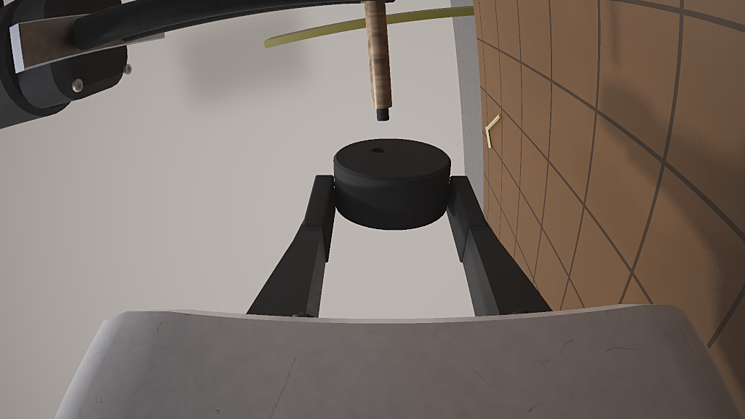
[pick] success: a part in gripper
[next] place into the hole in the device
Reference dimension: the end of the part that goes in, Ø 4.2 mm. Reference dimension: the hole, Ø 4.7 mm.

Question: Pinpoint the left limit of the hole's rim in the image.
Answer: [372, 150]
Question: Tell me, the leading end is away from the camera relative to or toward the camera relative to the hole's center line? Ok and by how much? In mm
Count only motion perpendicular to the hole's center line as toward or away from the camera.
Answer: 2.7 mm away
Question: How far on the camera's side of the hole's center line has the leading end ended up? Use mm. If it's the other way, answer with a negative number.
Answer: -2.7
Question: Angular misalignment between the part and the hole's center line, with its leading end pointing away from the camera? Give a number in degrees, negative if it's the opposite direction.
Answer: -2
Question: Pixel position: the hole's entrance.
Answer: [378, 150]
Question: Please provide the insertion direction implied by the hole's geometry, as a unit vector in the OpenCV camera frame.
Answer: [0.00, 0.88, 0.48]
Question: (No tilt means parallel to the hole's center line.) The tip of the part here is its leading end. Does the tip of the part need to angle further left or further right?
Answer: Further left
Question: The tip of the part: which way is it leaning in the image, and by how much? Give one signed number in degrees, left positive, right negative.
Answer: -4°
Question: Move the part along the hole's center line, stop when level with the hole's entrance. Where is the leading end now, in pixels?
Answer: [382, 147]
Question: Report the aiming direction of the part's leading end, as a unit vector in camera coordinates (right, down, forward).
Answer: [0.08, 0.89, 0.45]
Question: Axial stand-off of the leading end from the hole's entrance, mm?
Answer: 10.2 mm
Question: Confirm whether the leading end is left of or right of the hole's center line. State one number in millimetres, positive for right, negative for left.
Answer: +1.4
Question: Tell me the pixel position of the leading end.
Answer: [383, 119]
